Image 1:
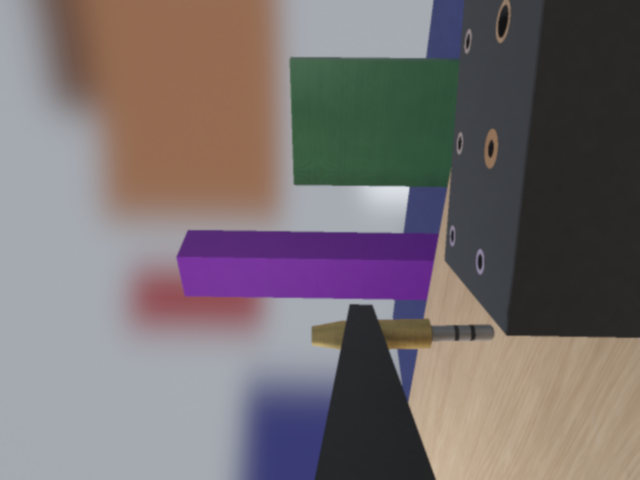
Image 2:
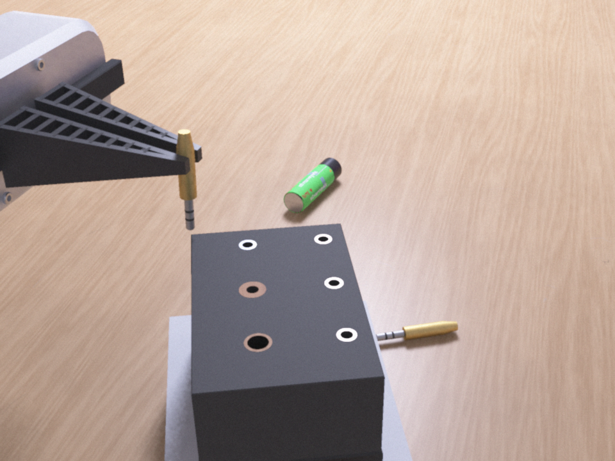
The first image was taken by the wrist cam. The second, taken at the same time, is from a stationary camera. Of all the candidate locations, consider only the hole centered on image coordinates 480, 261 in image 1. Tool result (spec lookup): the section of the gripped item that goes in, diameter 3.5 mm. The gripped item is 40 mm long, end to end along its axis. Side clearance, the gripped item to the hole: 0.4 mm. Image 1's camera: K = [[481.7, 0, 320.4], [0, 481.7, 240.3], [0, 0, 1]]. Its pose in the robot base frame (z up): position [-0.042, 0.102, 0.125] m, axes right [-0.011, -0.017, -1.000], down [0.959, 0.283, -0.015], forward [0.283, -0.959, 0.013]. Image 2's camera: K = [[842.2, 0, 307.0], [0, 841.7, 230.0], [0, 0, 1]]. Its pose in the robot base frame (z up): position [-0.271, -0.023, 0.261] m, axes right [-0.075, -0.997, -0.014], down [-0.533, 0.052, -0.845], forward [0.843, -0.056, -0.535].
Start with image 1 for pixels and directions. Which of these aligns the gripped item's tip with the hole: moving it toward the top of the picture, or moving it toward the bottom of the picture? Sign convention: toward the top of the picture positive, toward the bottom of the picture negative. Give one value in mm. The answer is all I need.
17
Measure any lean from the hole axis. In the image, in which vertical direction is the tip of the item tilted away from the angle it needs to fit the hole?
Up
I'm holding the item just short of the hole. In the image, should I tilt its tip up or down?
Down
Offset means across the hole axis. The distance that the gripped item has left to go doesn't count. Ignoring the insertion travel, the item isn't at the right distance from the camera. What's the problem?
It's too close to the camera.
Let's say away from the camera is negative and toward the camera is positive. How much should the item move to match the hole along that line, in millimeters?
-17 mm
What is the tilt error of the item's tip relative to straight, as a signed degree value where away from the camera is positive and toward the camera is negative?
-3°
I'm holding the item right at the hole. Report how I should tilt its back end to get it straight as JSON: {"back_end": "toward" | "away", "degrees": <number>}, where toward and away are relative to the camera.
{"back_end": "toward", "degrees": 3}
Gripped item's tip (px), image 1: (492, 332)
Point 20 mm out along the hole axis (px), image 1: (403, 260)
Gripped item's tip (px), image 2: (190, 228)
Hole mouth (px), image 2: (247, 244)
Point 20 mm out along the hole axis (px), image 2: (244, 199)
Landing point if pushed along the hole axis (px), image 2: (191, 234)
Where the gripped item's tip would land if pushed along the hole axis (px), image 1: (505, 332)
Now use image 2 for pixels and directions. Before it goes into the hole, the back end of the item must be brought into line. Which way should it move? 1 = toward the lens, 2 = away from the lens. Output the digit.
1
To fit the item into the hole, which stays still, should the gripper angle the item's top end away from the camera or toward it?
Angle the top end 3 degrees toward the camera.
